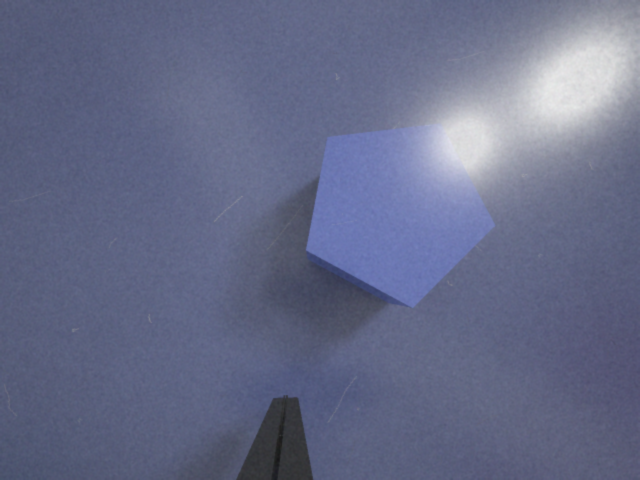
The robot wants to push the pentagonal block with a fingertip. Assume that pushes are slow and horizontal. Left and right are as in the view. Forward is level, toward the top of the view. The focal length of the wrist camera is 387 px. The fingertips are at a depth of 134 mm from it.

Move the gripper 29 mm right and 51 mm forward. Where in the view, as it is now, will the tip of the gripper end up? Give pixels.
(367, 260)

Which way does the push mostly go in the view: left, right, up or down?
up

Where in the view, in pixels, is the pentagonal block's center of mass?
(385, 217)

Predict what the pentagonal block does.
It slides along with almost no turn.

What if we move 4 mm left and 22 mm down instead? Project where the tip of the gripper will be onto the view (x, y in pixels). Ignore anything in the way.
(280, 391)

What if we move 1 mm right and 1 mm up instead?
(289, 409)

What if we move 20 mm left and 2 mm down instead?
(229, 406)
